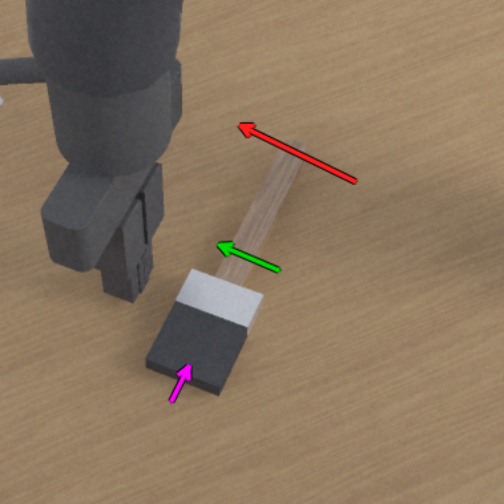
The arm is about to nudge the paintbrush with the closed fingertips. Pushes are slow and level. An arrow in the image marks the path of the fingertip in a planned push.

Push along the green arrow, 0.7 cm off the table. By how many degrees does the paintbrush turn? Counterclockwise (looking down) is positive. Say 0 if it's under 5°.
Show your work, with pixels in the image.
The push goes from (278, 270) to (219, 245).
In the image, it goes mostly left.
The center of mass is at (230, 281).
The push's line passes above the center of mass.
Pushing left, above the center of mass, turns it counterclockwise.
Answer: 24
